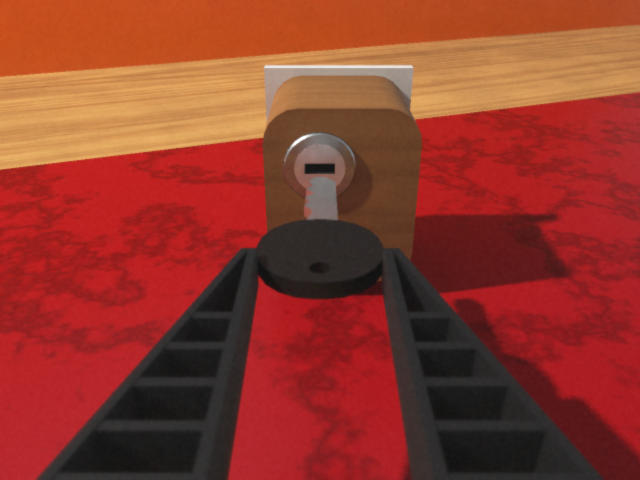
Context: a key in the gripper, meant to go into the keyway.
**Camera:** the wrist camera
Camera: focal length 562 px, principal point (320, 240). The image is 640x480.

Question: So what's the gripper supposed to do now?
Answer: It's lined up and straight, so slide it straight in.
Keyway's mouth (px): (319, 168)
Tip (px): (319, 181)
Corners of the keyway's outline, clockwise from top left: (304, 163), (335, 163), (334, 174), (304, 174)
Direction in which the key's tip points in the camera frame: [0.00, -0.48, 0.87]
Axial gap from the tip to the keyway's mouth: 9 mm
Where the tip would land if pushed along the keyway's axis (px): (319, 168)
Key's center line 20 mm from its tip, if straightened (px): (320, 217)
